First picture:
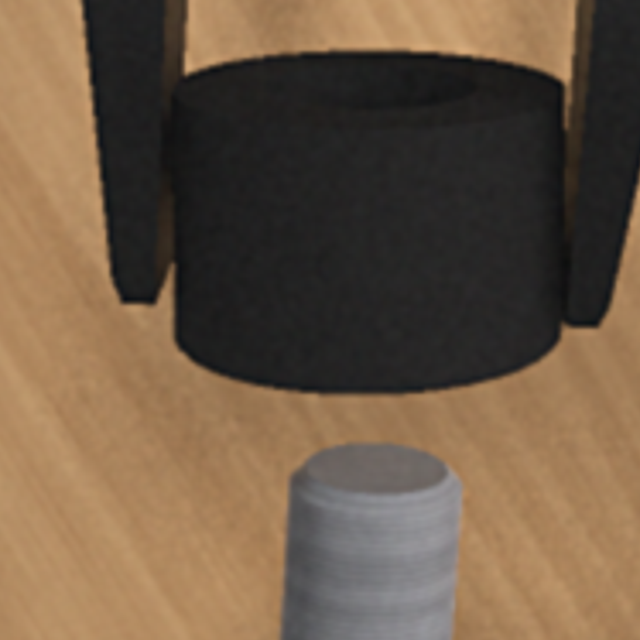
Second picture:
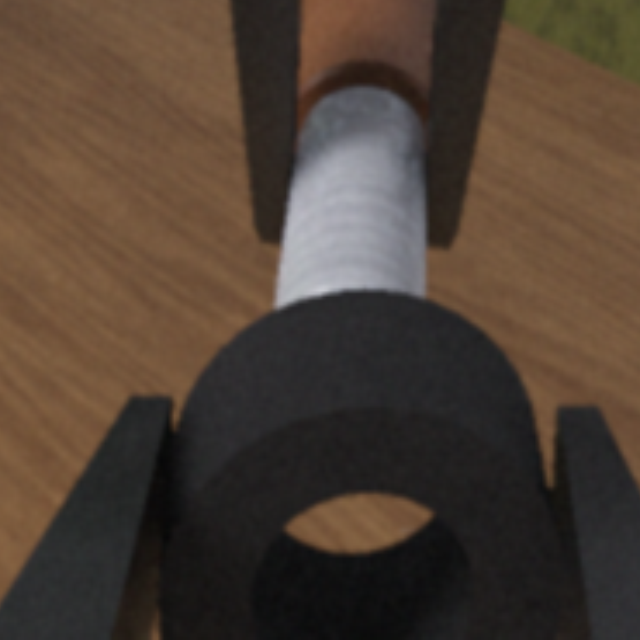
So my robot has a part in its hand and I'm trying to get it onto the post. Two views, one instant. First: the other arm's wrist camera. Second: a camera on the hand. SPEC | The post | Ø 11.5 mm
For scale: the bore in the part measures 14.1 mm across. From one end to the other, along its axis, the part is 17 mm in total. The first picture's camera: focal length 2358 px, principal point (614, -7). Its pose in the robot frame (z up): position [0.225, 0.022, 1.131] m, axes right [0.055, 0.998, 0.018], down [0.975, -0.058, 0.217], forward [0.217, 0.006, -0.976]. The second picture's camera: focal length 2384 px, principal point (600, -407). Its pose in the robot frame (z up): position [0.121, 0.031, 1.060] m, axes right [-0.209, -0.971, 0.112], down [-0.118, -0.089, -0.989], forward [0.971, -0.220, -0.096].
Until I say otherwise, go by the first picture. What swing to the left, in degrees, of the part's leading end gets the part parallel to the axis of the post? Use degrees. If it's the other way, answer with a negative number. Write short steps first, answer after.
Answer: Leading end at (369, 333)
10 mm back along its center line: (370, 187)
If it were straight, that would be at (378, 187)
The difference has a component of 8.5 px to the left
At about 15.26 px/mm, that's 8.5 / 15.26 = 0.6 mm
Its tail end leans asin(0.6 / 10) = 3° that way, so its leading end points to the right
=> 3
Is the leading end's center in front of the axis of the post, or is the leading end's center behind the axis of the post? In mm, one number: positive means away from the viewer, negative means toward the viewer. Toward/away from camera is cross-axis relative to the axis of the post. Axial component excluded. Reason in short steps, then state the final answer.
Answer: The first picture: leading end at (369, 333), post at (377, 467)
The second picture: leading end at (356, 459), post at (346, 364)
Let g be the gap along the axis, d the offset away from the first picture's camera, and s the offset to the right in the first picture
s ≈ -1.1 mm
In the first picture it looks 8.7 mm out along the axis: 0.93 g + 0.36 d = 8.7
In the second picture it looks 6.3 mm out along the axis: 0.45 g + 0.89 d + 0.02 s = 6.3
Solving: g = 8.2 mm, d = 3.0 mm
=> 3.0
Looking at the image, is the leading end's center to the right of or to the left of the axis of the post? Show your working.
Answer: Leading end at (369, 333), post at (377, 467)
Gap along the axis ≈ 8.2 mm
Pushed straight on, it lands at (361, 451)
Its miss has a component of 16.1 px to the left
Scale that way ≈ 15.1 px/mm
Offset = 16.1 / 15.1 = 1.1 mm
=> Left
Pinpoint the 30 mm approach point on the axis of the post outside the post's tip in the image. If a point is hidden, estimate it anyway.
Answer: (405, 21)
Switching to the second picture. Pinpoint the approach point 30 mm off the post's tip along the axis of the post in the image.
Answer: (329, 600)
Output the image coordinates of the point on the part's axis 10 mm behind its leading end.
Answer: (360, 538)
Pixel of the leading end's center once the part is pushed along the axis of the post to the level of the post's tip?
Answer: (359, 401)
